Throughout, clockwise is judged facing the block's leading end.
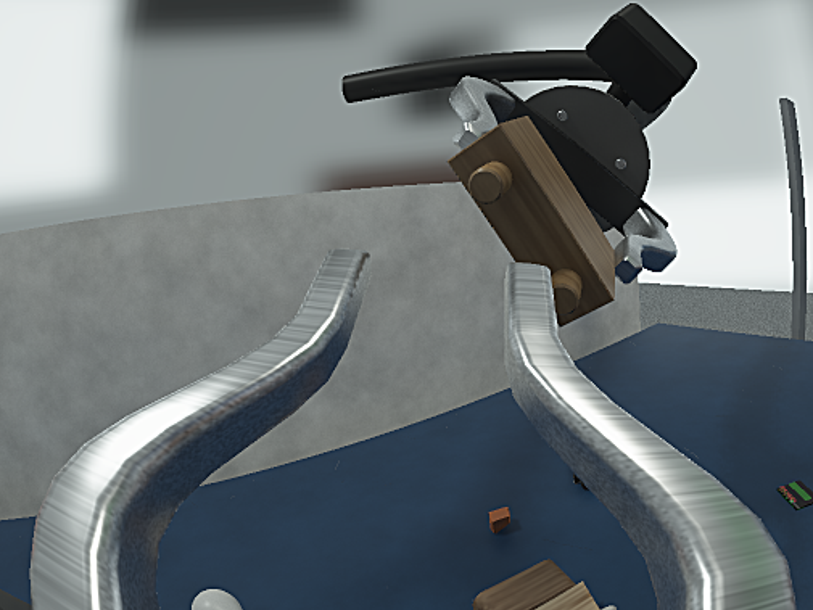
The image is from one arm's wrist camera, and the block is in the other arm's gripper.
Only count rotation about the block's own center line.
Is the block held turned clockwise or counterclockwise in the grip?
clockwise
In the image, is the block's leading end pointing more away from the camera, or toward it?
toward
